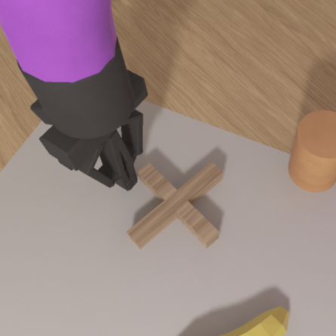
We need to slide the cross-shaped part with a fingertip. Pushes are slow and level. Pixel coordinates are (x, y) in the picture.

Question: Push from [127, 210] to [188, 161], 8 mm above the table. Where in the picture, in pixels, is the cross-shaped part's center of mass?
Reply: [177, 204]

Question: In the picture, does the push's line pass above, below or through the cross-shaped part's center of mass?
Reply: Above it

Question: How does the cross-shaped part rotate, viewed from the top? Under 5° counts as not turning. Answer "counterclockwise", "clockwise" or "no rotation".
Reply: clockwise
